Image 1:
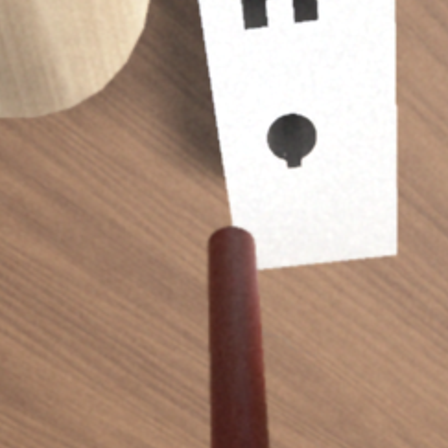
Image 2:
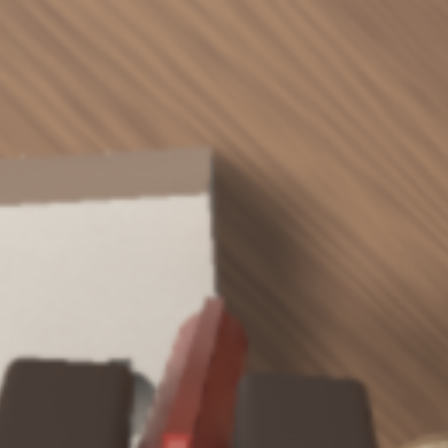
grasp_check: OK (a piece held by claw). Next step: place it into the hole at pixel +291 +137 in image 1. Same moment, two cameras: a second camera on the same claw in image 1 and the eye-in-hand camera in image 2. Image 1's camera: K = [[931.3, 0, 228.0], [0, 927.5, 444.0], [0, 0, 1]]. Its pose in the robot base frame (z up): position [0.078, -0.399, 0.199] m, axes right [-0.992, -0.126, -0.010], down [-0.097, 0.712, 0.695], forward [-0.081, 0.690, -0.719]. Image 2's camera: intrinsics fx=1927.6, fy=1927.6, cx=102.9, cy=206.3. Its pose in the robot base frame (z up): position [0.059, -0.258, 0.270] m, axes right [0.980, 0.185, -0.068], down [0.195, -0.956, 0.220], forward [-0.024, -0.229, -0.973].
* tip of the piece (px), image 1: (231, 243)
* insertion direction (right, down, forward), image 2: [0.07, -0.22, 0.97]
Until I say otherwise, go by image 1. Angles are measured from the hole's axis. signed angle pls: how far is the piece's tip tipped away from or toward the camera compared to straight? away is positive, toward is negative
-7°
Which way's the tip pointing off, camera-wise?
Toward the camera.
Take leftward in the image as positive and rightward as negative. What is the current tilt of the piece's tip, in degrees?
2°
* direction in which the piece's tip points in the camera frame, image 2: [0.09, -0.09, 0.99]
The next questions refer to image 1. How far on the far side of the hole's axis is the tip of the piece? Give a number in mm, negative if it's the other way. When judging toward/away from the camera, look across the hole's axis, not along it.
+11.4
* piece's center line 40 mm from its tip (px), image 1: (239, 435)
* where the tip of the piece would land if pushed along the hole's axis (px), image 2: (213, 311)
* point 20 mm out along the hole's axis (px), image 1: (297, 199)
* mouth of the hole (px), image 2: (123, 403)
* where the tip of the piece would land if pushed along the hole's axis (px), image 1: (231, 203)
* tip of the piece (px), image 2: (211, 344)
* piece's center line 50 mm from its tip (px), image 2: (188, 442)
